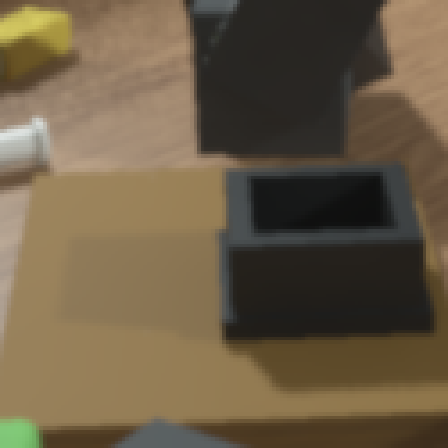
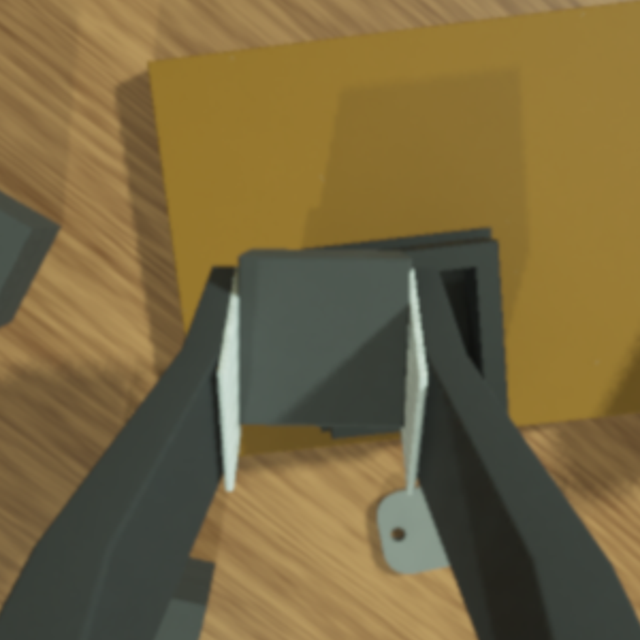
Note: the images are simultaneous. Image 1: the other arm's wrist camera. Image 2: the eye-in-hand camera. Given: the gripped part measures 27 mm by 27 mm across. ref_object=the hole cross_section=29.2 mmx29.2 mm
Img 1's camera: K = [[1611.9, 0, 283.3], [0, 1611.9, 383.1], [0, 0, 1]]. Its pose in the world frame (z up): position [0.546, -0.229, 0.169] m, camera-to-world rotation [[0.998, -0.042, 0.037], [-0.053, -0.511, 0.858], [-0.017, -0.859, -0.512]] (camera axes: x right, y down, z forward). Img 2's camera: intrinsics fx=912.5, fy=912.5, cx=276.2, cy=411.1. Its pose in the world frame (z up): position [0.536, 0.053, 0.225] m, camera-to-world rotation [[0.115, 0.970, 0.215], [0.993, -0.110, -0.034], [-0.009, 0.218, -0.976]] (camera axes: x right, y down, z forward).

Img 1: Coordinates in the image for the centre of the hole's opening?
[320, 201]
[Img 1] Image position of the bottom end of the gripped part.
[276, 127]
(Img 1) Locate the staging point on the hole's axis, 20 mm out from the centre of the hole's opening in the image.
[319, 110]
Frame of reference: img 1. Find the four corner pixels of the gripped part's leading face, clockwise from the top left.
[215, 99], [348, 100], [343, 158], [200, 156]
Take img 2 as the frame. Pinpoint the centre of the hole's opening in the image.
[413, 342]
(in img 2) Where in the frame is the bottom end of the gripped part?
[322, 322]
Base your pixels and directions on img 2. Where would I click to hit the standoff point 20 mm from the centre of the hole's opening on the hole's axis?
[427, 357]
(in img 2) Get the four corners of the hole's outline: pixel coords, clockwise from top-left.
[339, 282], [476, 266], [485, 400], [352, 415]
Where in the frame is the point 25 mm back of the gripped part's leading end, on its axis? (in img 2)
[322, 341]
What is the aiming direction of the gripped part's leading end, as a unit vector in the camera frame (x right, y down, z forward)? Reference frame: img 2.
[0.05, -0.22, 0.97]
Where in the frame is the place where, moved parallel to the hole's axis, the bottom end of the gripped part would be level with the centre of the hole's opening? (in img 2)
[318, 308]
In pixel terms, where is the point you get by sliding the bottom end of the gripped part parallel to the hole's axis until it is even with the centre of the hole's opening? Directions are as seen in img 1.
[279, 244]
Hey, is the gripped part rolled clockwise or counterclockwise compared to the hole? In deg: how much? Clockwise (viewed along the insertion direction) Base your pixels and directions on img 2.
Clockwise, 7.1°
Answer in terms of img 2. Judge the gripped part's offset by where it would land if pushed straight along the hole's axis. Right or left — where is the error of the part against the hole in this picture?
Left
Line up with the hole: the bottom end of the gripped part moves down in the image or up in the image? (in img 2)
Down
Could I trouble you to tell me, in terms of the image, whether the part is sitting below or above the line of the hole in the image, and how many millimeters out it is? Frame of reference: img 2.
Above, 7.3 mm
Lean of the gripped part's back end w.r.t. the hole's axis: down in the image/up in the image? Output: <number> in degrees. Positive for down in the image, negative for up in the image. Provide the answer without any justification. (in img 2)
0.0
